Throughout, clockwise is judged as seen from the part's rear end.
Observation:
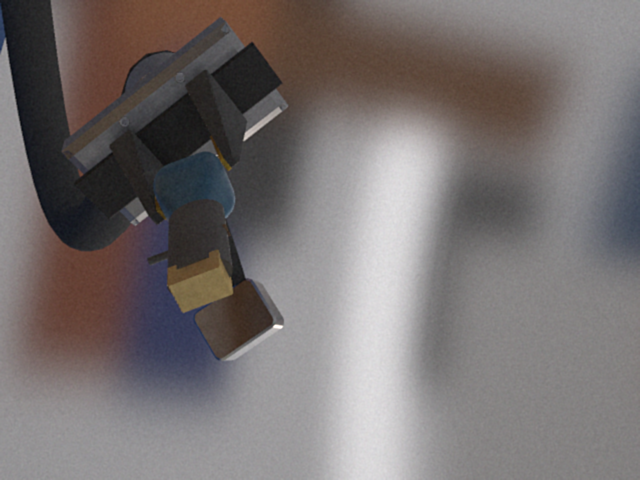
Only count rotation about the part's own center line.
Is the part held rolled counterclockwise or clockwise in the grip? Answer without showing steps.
Counterclockwise
